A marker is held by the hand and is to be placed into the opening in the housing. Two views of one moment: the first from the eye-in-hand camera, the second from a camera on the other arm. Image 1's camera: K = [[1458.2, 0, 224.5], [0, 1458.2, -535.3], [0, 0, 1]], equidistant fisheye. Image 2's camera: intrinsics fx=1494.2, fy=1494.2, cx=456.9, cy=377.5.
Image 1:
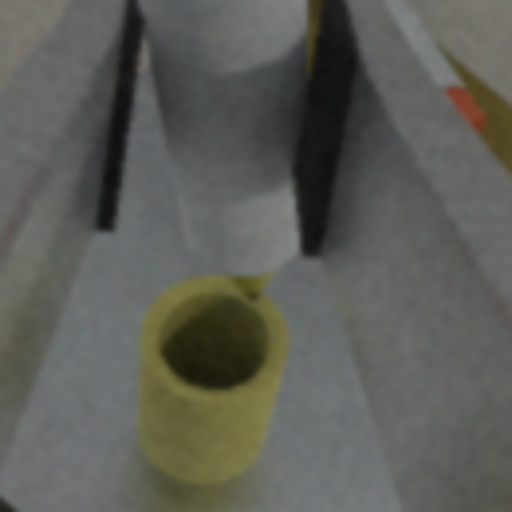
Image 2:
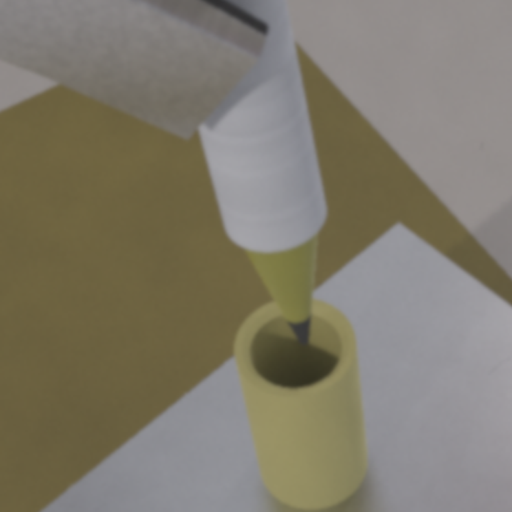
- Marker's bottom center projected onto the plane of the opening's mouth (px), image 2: (308, 370)
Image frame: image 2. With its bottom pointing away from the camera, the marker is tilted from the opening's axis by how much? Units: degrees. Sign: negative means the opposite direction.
-8
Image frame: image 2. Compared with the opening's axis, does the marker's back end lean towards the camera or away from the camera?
Away
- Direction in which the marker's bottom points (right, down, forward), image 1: [0.05, 0.79, 0.60]
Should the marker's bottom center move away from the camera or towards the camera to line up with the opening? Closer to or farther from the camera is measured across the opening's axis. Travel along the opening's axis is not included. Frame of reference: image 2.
Away
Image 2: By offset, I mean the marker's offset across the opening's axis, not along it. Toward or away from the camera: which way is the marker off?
Toward the camera
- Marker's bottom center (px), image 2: (304, 341)
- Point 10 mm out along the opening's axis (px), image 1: (219, 310)
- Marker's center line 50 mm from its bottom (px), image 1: (238, 148)
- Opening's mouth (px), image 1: (214, 338)
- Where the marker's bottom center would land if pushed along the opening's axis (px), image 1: (248, 320)
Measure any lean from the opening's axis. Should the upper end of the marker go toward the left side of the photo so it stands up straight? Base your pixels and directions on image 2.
No
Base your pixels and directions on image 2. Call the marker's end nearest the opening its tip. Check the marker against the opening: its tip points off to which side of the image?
Right
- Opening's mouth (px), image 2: (295, 345)
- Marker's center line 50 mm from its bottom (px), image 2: (250, 107)
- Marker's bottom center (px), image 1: (253, 296)
